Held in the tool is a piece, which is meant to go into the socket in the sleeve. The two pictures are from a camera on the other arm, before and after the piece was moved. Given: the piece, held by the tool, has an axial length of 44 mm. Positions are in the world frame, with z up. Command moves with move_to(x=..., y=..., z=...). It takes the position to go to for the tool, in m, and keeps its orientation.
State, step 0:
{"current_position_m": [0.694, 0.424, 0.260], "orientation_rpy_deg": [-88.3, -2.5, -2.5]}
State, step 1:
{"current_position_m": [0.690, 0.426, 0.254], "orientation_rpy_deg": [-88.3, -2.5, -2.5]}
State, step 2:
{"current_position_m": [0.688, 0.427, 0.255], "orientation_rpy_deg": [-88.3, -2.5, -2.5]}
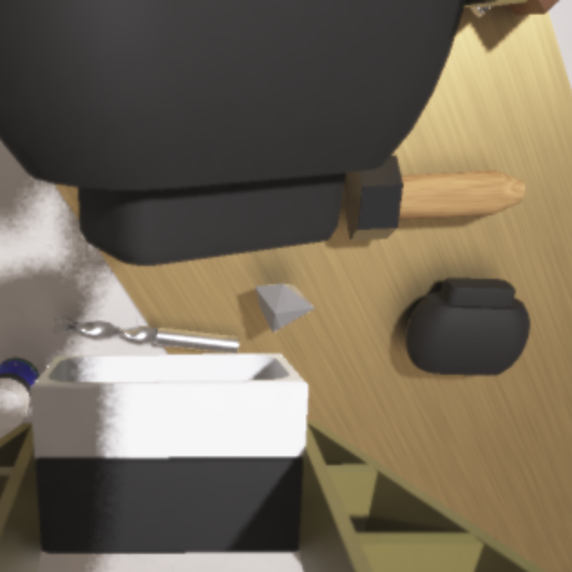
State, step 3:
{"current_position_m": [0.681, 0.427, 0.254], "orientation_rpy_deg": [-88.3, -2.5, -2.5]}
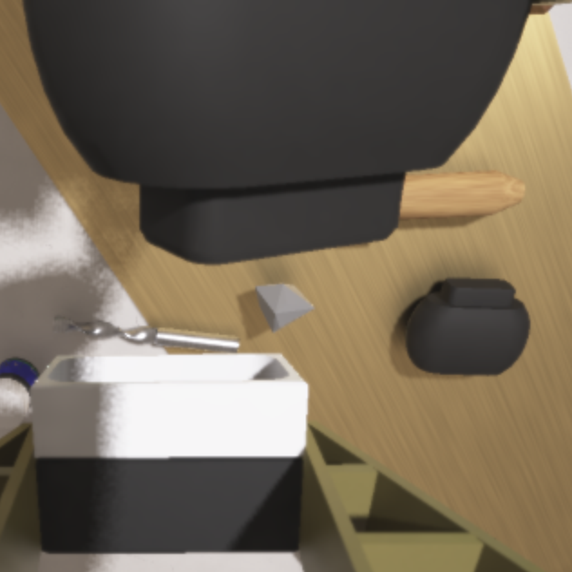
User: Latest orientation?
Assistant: [-88.3, -2.5, -2.5]
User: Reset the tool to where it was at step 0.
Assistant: move_to(x=0.694, y=0.424, z=0.260)
